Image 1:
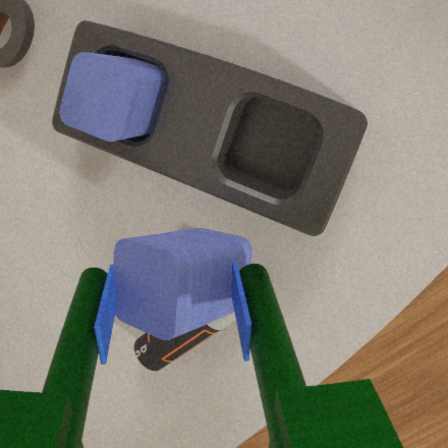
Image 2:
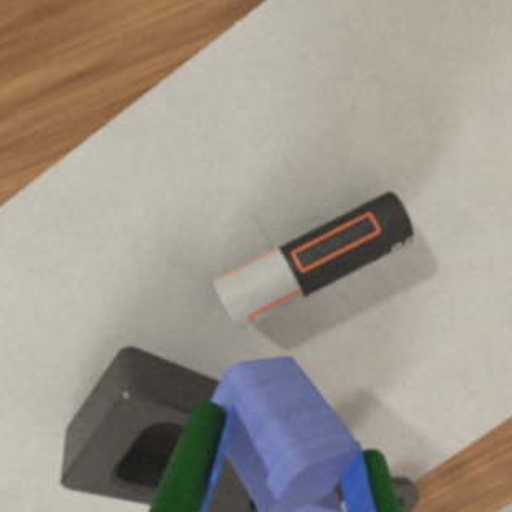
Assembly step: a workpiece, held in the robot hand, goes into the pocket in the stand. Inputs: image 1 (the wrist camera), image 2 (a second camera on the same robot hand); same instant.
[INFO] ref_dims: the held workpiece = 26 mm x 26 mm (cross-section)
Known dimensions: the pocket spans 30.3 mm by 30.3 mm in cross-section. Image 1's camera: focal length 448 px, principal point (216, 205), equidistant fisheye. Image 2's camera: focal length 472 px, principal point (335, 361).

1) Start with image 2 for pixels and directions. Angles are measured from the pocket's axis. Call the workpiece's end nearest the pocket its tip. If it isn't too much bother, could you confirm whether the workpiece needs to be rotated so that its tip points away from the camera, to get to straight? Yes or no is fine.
Yes

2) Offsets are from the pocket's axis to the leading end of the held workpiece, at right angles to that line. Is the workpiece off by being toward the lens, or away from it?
Toward the lens, 33 mm.

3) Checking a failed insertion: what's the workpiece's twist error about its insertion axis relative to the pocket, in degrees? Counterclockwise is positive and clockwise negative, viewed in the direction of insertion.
18°
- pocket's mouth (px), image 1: (266, 149)
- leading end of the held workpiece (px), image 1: (218, 268)
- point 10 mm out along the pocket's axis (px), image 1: (260, 152)
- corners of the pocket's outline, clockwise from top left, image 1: (238, 91), (324, 123), (291, 206), (210, 173)
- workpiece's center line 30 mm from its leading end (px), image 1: (158, 284)
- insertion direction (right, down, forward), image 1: [0.27, -0.23, 0.93]
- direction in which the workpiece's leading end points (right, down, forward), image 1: [0.59, -0.05, 0.81]
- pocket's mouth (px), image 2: (172, 463)
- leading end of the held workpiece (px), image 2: (250, 388)
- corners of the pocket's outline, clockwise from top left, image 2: (155, 420), (233, 444), (187, 499), (108, 482)
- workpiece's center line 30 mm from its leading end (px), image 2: (302, 464)
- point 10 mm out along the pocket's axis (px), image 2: (175, 485)
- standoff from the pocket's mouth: 8 mm
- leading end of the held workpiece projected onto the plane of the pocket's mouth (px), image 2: (245, 373)
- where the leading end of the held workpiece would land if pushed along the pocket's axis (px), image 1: (223, 260)
